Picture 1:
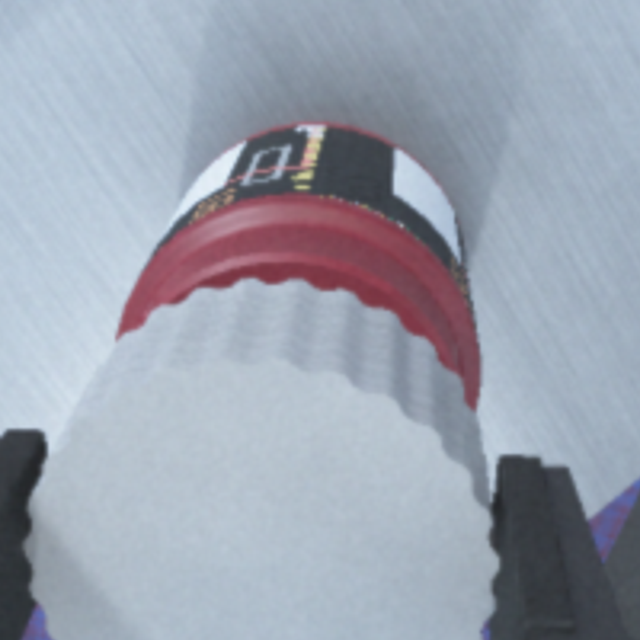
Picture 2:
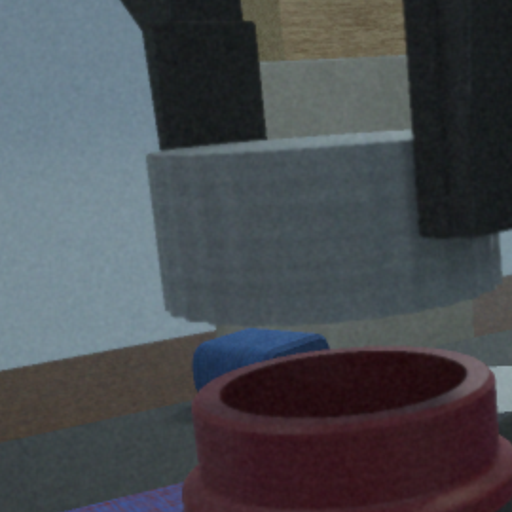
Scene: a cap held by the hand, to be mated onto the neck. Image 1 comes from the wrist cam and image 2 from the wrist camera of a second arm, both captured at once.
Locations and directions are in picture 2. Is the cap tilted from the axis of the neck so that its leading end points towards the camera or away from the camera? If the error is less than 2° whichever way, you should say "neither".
neither

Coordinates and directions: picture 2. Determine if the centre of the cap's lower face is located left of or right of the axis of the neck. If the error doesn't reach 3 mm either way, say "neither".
neither
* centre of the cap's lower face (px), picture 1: [276, 476]
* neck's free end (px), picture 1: [287, 423]
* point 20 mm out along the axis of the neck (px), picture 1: [274, 488]
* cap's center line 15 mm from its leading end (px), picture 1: [266, 532]
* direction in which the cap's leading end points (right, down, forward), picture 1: [0.02, -0.46, 0.89]
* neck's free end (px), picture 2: [344, 380]
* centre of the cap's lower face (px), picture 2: [335, 289]
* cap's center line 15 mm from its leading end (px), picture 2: [327, 204]
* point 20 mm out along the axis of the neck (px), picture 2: [334, 270]
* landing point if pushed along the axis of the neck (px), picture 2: [343, 380]
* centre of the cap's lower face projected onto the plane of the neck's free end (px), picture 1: [286, 423]
